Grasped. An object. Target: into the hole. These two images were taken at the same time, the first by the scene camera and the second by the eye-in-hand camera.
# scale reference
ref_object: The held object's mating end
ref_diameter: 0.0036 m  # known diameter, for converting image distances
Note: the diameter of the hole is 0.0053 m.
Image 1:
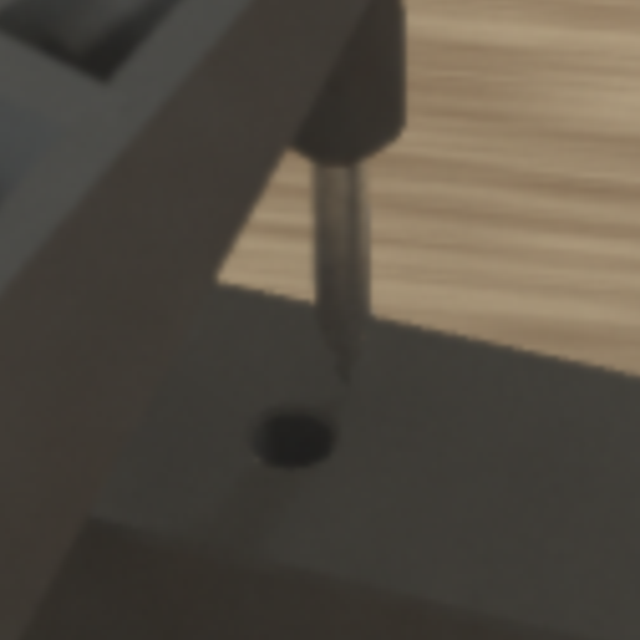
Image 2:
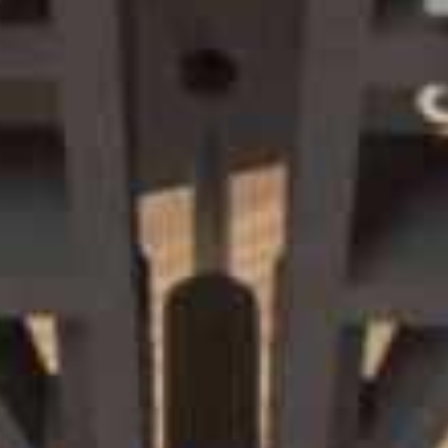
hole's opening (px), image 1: (292, 435)
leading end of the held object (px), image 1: (345, 381)
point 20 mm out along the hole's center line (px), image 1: (286, 183)
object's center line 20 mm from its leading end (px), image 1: (337, 123)
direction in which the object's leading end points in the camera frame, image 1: [0.02, 0.85, 0.53]
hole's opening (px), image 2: (208, 75)
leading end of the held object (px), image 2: (211, 125)
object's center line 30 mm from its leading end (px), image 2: (211, 395)
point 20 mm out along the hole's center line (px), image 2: (201, 251)
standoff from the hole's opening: 1 mm
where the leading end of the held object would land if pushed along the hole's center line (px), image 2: (212, 120)
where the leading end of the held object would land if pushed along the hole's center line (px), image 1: (345, 389)

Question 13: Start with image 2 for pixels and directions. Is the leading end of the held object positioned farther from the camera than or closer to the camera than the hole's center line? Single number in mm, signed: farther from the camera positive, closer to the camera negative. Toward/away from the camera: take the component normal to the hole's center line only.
5

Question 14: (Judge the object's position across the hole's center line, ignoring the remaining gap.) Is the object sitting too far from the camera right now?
Yes
